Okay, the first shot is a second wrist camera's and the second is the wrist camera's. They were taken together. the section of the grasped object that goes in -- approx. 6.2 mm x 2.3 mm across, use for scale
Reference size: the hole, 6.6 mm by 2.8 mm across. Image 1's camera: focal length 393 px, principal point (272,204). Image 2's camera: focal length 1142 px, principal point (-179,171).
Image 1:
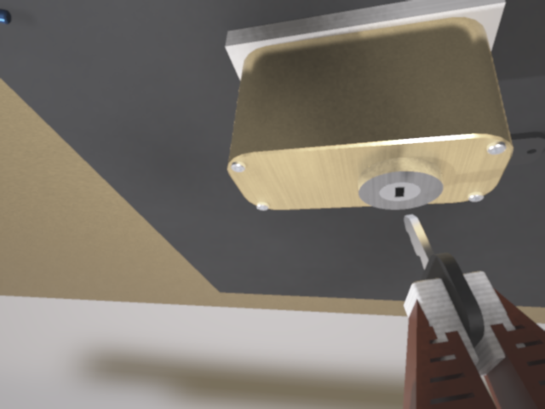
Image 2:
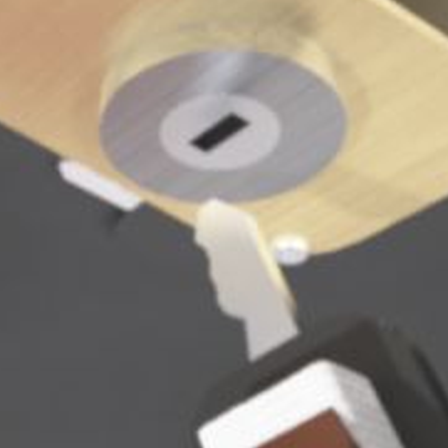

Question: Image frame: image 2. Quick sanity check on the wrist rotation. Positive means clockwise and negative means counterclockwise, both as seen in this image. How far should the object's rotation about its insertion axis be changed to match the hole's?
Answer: -10.0°

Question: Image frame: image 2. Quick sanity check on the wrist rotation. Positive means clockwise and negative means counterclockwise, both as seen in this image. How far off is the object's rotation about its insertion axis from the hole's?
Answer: 10.0°

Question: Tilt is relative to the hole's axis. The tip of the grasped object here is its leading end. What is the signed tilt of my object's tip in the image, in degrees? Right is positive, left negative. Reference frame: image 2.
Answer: -18.5°

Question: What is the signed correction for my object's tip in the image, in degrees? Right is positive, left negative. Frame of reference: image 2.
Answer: 18.5°

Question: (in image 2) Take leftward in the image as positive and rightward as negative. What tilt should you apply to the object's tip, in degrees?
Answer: -18.5°

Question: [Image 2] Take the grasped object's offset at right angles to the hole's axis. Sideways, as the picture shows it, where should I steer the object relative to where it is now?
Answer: Further right

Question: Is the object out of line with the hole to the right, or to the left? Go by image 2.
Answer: left

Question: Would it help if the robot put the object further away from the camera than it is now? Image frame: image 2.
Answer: No

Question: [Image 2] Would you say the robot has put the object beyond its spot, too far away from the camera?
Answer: Yes

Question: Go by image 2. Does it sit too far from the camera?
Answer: Yes.
